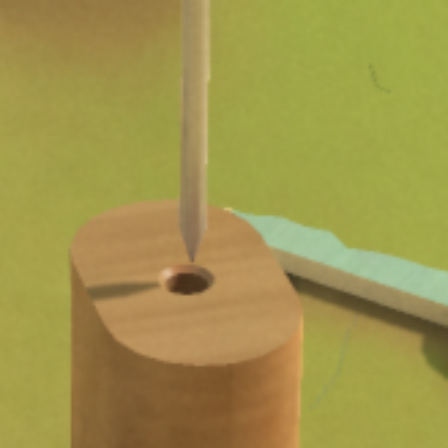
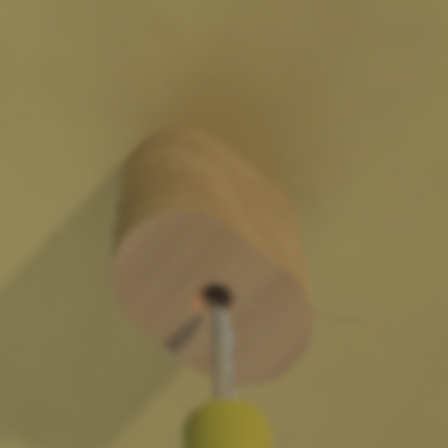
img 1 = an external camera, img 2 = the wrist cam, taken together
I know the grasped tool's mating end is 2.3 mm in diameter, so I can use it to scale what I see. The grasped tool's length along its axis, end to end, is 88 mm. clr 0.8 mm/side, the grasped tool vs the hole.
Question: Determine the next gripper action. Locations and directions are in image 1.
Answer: It's lined up and straight, so push it straight in.
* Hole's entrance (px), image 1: (186, 279)
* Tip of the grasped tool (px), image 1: (192, 261)
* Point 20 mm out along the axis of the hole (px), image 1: (189, 81)
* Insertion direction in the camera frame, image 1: [0.00, 0.88, 0.48]
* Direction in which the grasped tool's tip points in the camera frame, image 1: [0.00, 0.88, 0.47]
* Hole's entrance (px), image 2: (214, 300)
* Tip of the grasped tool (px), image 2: (218, 306)
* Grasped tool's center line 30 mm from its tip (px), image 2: (224, 421)
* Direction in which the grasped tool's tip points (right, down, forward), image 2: [-0.04, -0.37, 0.93]
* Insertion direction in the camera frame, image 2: [-0.04, -0.37, 0.93]
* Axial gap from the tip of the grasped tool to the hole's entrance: 2 mm
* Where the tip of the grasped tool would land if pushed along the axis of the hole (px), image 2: (218, 299)
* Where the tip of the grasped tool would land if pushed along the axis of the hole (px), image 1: (191, 280)
